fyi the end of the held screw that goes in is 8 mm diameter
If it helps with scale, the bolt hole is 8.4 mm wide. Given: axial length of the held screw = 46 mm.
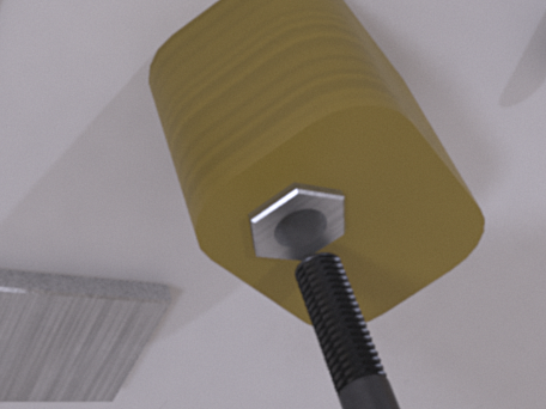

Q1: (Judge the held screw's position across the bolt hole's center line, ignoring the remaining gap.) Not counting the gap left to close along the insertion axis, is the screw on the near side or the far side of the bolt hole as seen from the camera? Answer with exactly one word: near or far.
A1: far
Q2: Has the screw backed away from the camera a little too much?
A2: Yes
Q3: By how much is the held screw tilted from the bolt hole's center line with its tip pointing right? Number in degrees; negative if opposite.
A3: 1.4
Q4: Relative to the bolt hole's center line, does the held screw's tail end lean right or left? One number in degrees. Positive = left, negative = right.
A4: 1.4
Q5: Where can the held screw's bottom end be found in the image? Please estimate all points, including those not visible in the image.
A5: [317, 267]
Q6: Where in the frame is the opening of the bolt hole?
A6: [300, 228]
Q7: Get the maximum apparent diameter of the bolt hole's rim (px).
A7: 56 px
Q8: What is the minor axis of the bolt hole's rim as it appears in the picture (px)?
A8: 35 px
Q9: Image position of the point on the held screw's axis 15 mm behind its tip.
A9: [346, 343]
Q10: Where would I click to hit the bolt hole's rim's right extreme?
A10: [326, 218]
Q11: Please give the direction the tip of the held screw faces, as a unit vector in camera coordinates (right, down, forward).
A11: [-0.35, -0.74, 0.57]
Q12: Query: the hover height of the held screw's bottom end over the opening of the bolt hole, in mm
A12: 1 mm
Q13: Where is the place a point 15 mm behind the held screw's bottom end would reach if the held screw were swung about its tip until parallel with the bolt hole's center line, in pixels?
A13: [347, 341]
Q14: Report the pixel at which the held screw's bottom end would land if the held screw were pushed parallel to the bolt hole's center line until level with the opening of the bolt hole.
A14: [315, 261]
